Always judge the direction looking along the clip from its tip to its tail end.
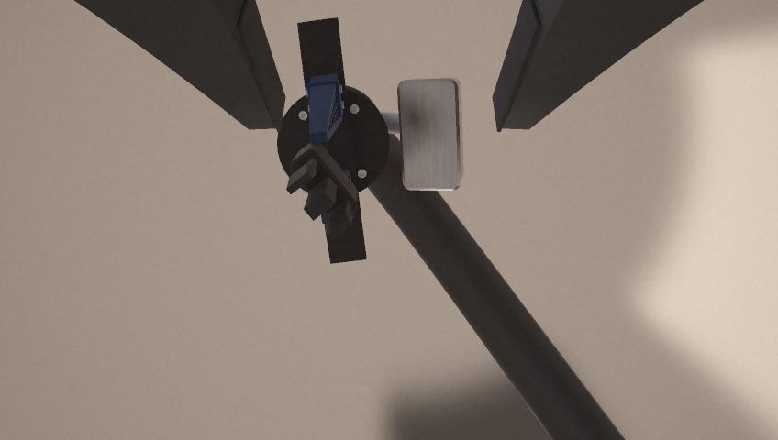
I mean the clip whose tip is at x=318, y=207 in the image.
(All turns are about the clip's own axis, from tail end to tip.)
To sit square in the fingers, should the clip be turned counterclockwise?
No
